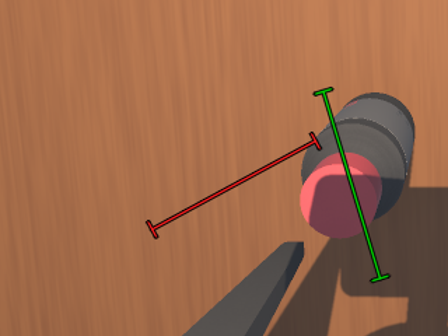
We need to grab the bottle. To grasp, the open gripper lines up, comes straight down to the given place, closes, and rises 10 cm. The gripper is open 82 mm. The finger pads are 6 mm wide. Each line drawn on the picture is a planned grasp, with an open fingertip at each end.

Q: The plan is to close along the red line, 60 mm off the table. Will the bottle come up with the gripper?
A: No.
